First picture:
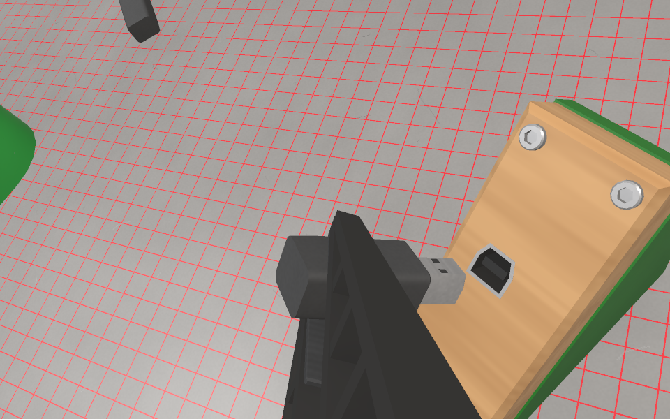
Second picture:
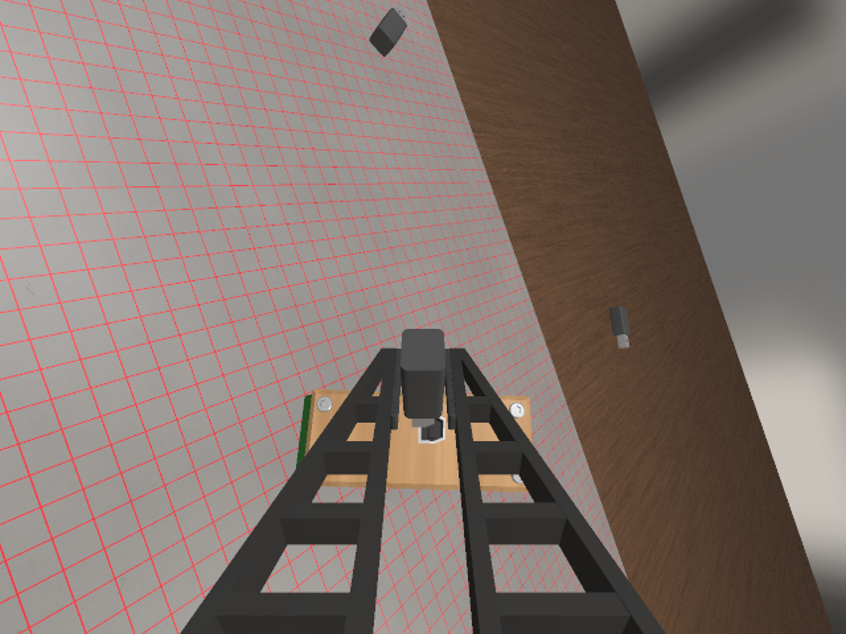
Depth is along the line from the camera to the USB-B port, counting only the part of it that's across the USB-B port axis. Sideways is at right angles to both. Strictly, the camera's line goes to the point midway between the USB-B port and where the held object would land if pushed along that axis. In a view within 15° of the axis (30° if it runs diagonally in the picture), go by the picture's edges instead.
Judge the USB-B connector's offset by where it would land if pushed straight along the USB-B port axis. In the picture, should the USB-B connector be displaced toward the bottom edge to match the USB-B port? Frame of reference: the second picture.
Yes

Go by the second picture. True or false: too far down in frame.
False

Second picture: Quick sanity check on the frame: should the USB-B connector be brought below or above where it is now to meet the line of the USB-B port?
Below

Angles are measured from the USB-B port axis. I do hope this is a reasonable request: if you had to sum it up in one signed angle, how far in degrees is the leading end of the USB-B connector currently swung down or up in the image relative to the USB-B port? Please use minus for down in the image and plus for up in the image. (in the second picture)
-21°

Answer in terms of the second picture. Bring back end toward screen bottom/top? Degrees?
Toward screen bottom, 21°

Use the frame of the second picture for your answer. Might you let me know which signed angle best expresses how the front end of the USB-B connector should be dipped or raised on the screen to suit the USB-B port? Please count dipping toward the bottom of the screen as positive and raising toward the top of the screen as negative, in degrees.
-21°

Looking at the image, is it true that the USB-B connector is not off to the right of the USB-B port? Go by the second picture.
Yes

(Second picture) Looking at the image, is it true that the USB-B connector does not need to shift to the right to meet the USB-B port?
No
